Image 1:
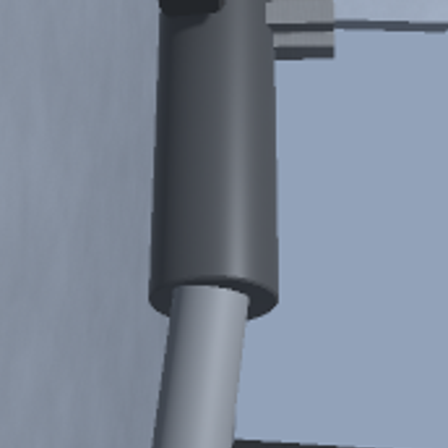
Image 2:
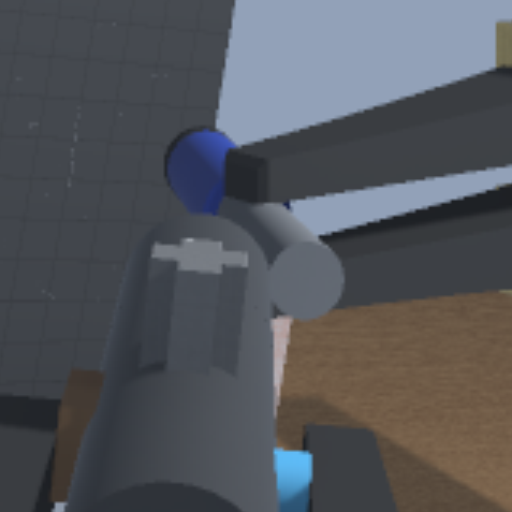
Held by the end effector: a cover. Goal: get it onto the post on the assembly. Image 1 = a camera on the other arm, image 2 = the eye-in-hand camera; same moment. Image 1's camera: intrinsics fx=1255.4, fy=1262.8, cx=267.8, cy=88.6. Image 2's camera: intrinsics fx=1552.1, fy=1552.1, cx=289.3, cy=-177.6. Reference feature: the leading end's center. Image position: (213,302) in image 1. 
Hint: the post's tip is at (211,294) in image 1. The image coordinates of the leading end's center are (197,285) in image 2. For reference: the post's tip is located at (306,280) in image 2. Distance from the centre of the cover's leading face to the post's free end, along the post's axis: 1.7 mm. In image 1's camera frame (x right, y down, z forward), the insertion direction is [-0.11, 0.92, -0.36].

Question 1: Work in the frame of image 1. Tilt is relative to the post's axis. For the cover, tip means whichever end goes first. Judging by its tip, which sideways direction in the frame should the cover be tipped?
Left
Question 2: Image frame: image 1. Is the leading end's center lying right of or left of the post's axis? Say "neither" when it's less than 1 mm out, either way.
neither
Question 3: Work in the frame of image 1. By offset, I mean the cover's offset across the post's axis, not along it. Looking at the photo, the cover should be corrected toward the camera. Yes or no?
Yes
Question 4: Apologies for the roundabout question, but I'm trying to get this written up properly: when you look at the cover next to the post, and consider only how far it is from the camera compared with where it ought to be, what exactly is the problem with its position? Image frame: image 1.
It's too far from the camera
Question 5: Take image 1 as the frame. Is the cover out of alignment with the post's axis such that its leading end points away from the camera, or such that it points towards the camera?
Towards
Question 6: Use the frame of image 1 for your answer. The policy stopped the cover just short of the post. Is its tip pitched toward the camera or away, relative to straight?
Its tip is pitched toward the camera.
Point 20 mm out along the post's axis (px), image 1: (232,130)
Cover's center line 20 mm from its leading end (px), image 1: (215,158)
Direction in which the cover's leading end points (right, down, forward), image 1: [0.01, 0.86, -0.51]
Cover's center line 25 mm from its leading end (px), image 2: (187,375)
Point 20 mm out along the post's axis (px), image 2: (345,324)
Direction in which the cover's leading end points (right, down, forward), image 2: [-0.02, -0.04, 1.00]
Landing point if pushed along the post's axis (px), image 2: (195,282)
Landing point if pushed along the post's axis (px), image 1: (212,316)
